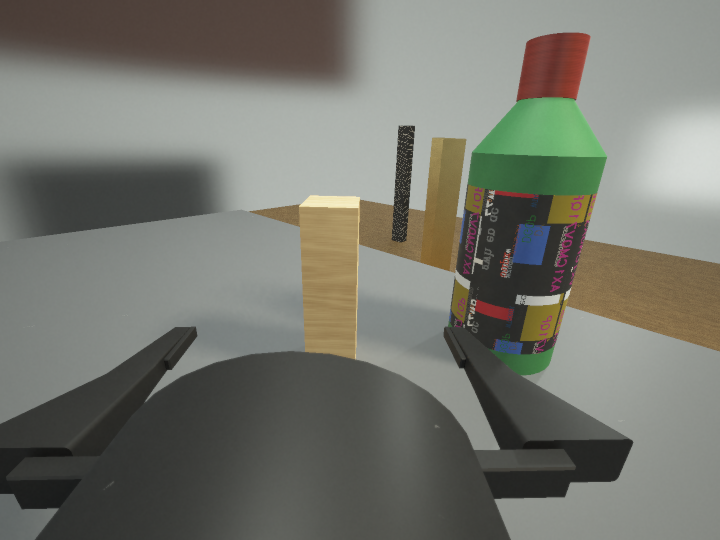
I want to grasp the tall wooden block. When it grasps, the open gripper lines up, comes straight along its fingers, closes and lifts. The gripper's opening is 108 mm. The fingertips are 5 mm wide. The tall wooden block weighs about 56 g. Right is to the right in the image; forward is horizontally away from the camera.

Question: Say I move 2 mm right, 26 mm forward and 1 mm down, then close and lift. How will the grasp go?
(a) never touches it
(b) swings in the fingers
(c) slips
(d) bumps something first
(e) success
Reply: a

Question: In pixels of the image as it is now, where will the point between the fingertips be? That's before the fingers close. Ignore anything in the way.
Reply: [330, 305]

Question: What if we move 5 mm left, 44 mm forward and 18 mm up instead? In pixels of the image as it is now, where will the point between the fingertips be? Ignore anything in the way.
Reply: [321, 258]

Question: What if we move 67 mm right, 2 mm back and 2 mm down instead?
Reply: [474, 339]

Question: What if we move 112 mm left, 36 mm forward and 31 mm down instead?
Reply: [133, 341]
